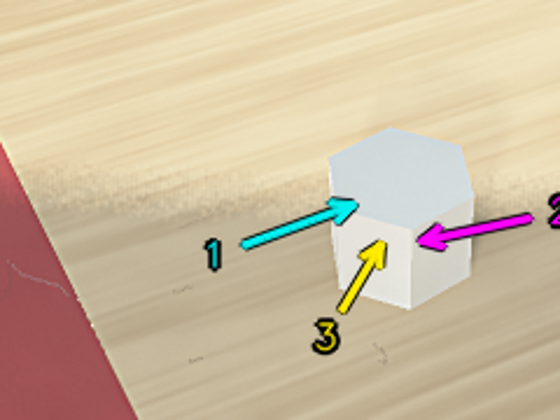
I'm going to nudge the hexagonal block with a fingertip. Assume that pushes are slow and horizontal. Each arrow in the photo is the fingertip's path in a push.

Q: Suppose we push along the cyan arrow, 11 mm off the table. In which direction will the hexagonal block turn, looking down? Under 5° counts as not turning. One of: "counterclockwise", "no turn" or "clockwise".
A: clockwise
